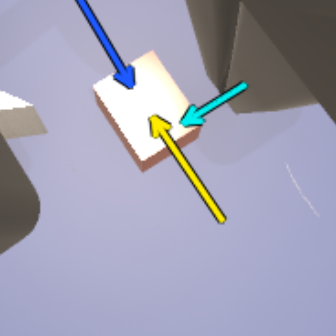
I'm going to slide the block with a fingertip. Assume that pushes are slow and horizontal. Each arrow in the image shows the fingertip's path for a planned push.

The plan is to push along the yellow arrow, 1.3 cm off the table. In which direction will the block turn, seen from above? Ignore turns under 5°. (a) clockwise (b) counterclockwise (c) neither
c

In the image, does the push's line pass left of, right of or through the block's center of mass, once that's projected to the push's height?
Through it

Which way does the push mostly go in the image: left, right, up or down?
up

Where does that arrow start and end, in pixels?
From [221, 219] to [153, 118]
